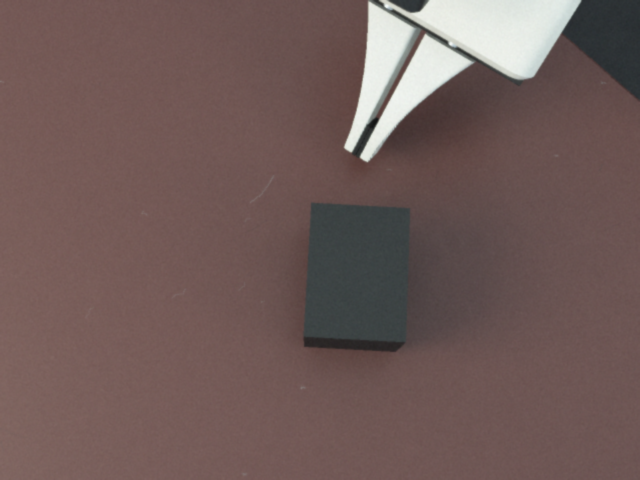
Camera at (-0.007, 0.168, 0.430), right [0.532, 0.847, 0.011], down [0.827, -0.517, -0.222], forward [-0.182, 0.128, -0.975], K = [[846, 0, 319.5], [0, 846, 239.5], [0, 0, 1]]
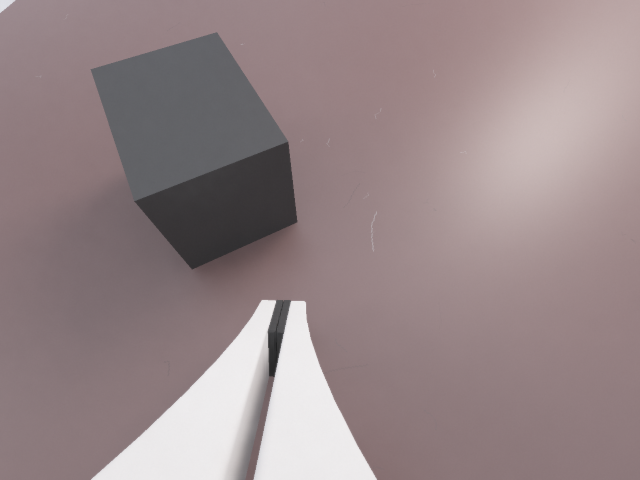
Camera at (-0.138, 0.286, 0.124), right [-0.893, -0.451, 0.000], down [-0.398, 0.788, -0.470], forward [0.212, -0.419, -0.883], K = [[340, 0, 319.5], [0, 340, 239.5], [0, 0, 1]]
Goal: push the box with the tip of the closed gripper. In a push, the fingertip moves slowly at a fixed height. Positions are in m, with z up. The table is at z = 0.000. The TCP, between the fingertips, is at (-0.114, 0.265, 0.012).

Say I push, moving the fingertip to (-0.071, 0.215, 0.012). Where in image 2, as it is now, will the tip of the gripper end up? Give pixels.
(253, 169)

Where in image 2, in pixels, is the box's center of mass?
(204, 153)

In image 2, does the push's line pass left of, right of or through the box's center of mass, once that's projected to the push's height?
Right of it

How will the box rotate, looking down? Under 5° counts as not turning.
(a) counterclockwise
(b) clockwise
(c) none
a

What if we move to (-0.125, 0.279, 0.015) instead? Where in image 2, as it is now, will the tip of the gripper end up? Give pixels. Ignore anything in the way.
(290, 373)
